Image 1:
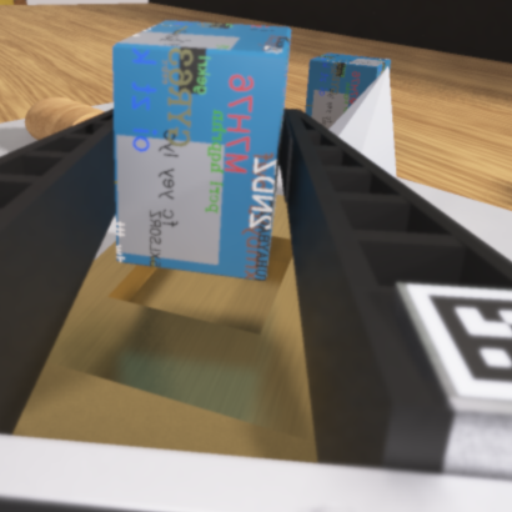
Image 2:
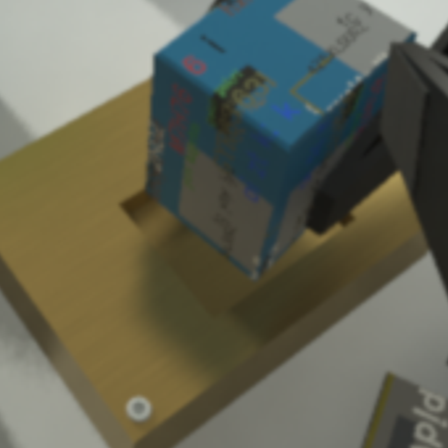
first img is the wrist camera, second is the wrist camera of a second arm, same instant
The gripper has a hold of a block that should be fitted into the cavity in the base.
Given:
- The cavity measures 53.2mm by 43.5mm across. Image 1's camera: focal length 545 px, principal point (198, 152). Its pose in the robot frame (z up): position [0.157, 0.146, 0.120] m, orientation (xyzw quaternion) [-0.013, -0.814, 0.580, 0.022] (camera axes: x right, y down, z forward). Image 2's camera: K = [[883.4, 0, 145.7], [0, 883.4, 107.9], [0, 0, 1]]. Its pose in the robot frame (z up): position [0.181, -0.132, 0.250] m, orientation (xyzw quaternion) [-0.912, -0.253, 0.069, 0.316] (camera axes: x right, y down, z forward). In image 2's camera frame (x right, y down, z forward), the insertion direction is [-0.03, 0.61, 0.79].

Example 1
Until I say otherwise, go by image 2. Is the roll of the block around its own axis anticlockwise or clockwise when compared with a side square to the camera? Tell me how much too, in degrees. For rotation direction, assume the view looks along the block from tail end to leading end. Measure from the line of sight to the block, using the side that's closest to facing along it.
28.4 degrees clockwise
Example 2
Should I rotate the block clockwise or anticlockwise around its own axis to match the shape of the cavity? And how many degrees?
9.8 degrees clockwise
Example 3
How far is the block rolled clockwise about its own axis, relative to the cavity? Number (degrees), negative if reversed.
-9.8
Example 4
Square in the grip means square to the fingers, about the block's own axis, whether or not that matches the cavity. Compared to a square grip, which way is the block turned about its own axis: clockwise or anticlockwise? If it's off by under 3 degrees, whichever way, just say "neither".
Clockwise
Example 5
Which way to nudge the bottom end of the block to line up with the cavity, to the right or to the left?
Left
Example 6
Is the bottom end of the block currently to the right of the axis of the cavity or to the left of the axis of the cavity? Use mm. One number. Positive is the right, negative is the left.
3.2
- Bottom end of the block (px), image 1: (205, 229)
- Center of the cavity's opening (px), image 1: (212, 266)
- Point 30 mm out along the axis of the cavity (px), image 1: (215, 175)
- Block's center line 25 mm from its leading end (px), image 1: (209, 150)
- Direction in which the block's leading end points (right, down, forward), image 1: [-0.03, 0.94, 0.34]
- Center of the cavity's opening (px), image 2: (237, 211)
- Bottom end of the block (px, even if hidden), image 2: (255, 183)
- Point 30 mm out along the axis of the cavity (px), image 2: (250, 151)
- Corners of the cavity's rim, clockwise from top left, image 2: (118, 204), (257, 119), (356, 218), (213, 319)
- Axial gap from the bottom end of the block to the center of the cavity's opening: 13.7 mm
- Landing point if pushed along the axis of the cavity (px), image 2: (249, 209)
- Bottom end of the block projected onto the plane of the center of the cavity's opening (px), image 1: (204, 270)
